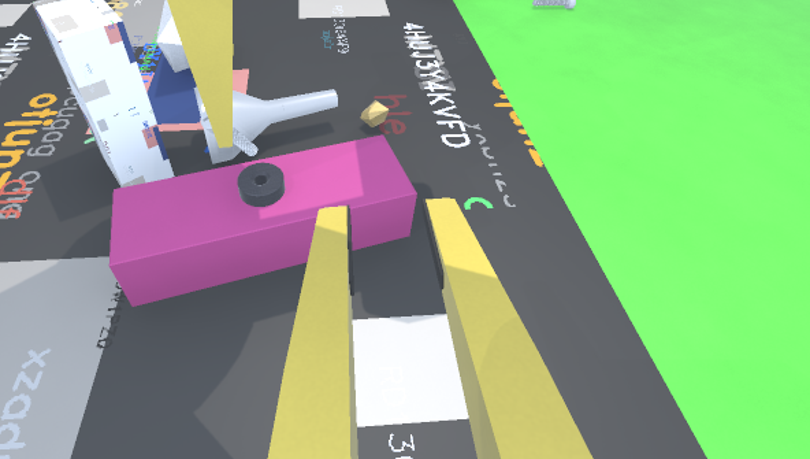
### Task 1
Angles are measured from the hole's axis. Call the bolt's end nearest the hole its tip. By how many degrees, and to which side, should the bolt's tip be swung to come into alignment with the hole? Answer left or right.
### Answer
24 degrees, left

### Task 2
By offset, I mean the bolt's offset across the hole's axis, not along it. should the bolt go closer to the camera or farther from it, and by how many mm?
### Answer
closer to the camera, 15 mm

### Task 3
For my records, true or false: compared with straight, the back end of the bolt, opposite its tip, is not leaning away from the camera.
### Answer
True

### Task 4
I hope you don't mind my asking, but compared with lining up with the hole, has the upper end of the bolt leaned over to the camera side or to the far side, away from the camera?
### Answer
Camera side

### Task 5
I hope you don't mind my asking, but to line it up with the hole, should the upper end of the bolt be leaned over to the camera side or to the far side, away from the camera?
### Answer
Far side

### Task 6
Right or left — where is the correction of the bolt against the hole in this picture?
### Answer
Right

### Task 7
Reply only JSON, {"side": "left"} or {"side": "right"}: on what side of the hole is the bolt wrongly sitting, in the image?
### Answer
{"side": "left"}

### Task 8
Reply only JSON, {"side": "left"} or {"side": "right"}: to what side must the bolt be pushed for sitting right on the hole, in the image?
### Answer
{"side": "right"}
